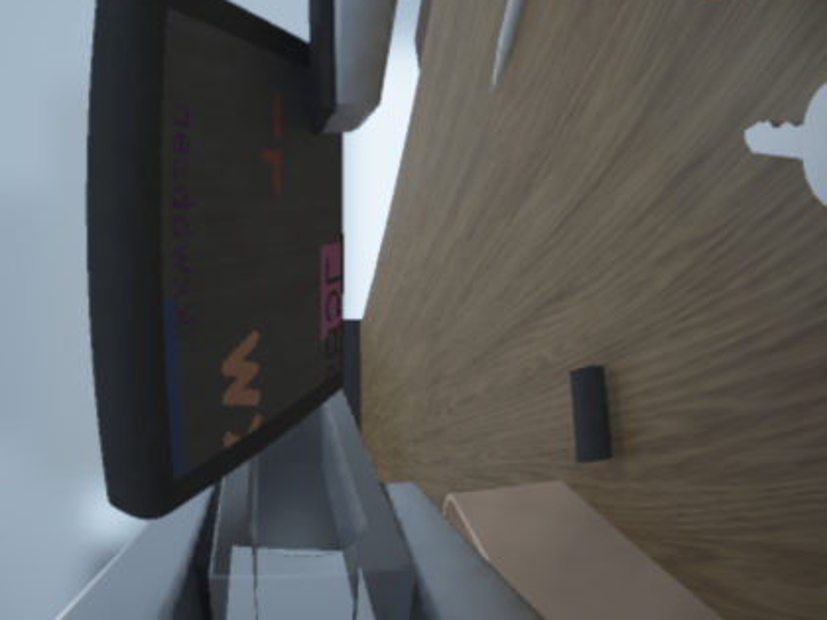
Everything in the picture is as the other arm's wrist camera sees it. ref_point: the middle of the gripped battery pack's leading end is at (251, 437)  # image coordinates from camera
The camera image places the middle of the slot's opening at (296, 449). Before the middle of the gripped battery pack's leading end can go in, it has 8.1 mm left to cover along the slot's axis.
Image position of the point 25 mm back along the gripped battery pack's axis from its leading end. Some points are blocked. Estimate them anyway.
(247, 282)

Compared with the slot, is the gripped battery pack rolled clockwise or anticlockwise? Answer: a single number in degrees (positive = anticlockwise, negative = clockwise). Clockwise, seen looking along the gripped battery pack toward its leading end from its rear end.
-31

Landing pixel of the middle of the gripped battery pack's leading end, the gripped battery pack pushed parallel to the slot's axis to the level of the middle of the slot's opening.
(252, 480)

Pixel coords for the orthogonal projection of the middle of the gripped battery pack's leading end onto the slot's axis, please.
(296, 409)

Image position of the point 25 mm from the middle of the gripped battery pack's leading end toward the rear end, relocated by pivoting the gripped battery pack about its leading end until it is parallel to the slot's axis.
(247, 282)

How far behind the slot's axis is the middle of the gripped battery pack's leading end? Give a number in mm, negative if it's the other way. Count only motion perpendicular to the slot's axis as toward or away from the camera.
-11

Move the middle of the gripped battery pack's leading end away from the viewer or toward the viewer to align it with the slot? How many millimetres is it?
11 mm away

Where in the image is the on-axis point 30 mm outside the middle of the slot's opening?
(295, 289)

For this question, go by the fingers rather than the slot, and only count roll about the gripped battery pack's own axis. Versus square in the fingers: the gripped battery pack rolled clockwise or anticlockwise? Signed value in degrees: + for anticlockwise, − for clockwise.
-31
